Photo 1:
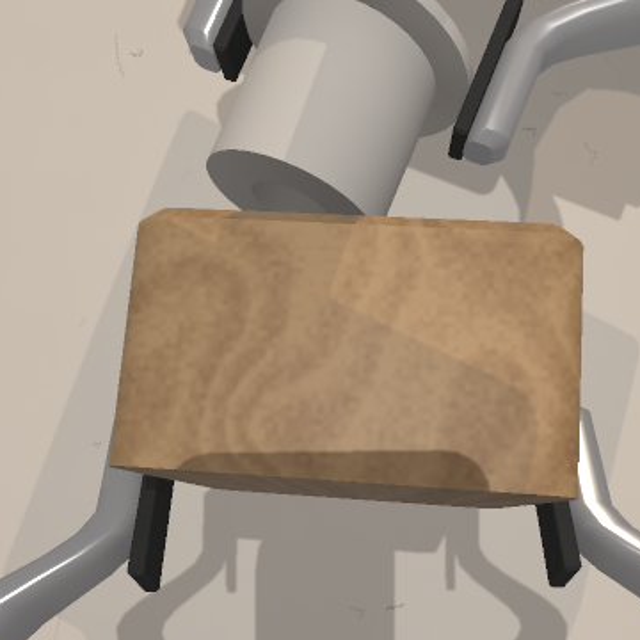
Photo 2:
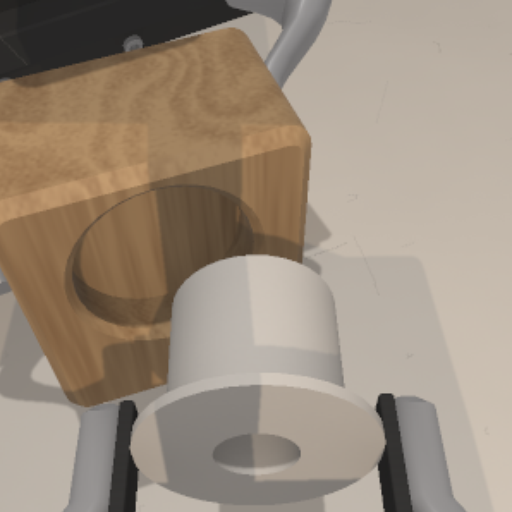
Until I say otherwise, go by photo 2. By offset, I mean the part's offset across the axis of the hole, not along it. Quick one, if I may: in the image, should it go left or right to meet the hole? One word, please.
left
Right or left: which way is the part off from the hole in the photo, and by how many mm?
Right, 11.5 mm
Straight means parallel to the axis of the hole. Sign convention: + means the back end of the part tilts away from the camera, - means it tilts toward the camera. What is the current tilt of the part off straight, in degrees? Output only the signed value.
-5
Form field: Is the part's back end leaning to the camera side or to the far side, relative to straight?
The back end leans 5° to the camera side.
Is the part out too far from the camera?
Yes
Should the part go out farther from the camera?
No
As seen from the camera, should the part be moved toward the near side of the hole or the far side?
near
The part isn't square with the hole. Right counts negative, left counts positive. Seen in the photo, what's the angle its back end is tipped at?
18°
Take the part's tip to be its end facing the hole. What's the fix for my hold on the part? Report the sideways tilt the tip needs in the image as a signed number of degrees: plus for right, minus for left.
-18°
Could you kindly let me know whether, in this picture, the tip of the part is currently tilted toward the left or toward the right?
The tip is tilted toward the right.
